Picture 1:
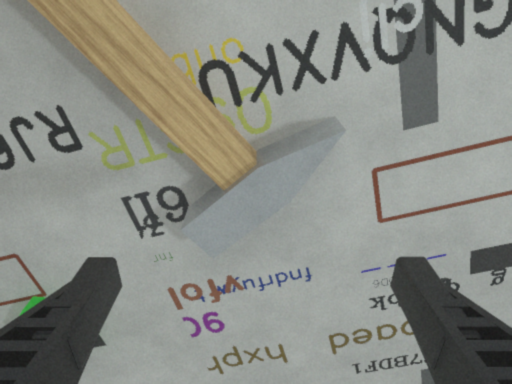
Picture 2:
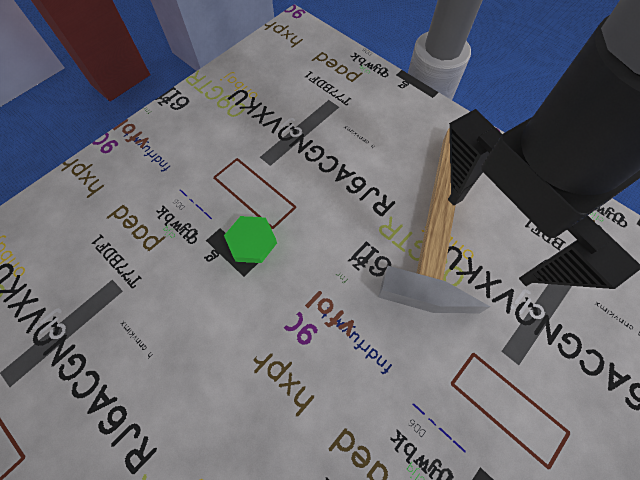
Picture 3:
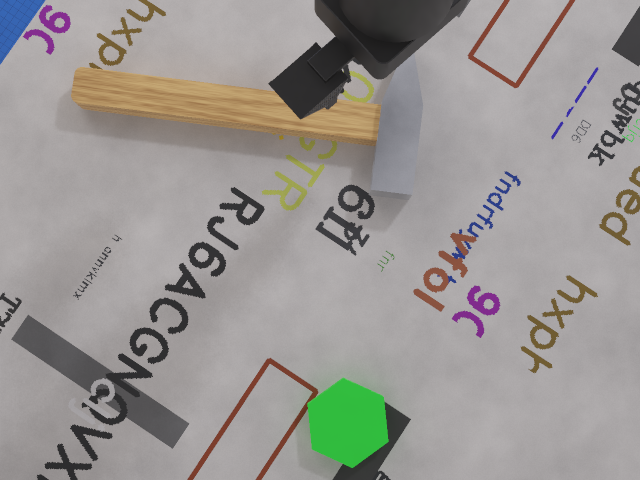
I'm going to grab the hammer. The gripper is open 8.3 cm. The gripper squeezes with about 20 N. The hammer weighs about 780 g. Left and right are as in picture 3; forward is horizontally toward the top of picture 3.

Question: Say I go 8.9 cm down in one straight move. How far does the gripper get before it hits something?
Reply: All the way
